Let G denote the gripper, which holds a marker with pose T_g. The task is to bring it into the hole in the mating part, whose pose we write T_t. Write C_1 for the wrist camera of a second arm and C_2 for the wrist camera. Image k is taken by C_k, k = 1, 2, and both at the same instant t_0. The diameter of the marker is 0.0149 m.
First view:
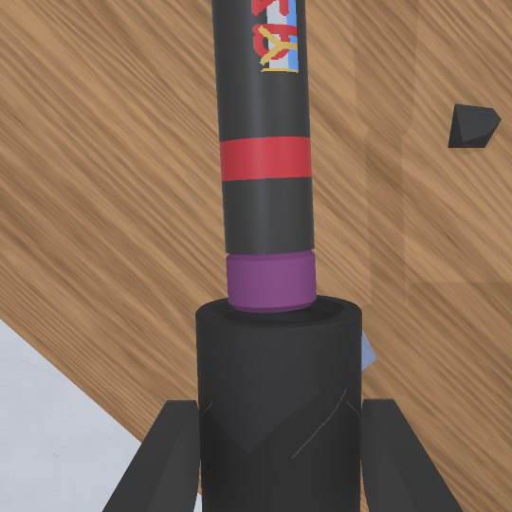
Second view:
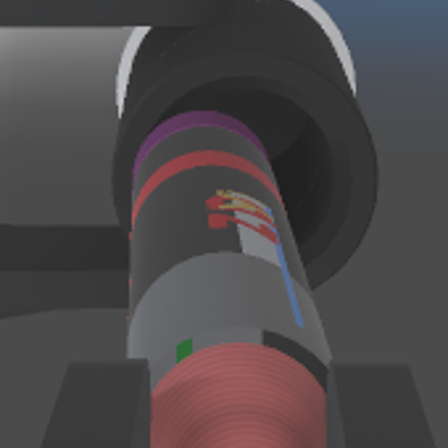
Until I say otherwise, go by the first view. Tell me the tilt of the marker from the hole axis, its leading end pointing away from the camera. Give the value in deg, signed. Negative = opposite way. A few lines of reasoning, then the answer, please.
Leading end at (272, 305)
30 mm back along its center line: (264, 123)
If it were straight, that would be at (269, 123)
The difference has a component of 0.4 px further from the camera
At about 0.47 px/mm, that's 0.4 / 0.47 = 0.9 mm
Its tail end leans asin(0.9 / 30) = 2° that way, so its leading end points nearer to the camera
Final answer: -2
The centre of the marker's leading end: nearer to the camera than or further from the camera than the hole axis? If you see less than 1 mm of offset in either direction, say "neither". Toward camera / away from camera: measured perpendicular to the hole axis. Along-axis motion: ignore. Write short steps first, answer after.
The first view: leading end at (272, 305), hole at (278, 308)
The second view: leading end at (201, 176), hole at (244, 181)
Let g be the gap along the axis, d the offset away from the first view's camera, and s the offset to the right in the first view
s ≈ -1.0 mm
In the first view it looks 0.5 mm out along the axis: 0.98 g + 0.21 d = 0.5
In the second view it looks -4.6 mm across the axis (right is positive): 1.0 d - 0.09 s = -4.6
Solving: g = 1.5 mm, d = -4.7 mm
Final answer: nearer
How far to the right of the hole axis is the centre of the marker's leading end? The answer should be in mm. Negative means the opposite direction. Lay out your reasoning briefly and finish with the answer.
Leading end at (272, 305), hole at (278, 308)
Gap along the axis ≈ 1.6 mm
Pushed straight in, it lands at (272, 314)
Its miss has a component of 5.7 px to the left
Scale that way ≈ 5.79 px/mm
Offset = 5.7 / 5.79 = 1.0 mm
Final answer: -1.0
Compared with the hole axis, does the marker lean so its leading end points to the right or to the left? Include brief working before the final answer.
Leading end at (272, 305)
30 mm back along its center line: (264, 123)
If it were straight, that would be at (269, 123)
The difference has a component of 6.0 px to the left
At about 6.17 px/mm, that's 6.0 / 6.17 = 1.0 mm
Its tail end leans asin(1.0 / 30) = 2° that way, so its leading end points to the right
Final answer: right
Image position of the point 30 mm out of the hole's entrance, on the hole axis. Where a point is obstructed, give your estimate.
(276, 134)
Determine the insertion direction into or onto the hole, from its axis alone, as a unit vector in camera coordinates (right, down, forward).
[0.02, 0.99, 0.16]
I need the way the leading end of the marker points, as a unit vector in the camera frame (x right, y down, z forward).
[0.05, 0.99, 0.13]
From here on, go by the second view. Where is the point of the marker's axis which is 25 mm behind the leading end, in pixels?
(210, 237)
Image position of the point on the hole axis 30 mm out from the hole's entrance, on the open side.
(253, 267)
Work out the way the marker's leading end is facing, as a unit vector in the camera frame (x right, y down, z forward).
[-0.03, -0.13, 0.99]
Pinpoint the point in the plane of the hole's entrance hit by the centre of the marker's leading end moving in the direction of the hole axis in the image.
(201, 172)
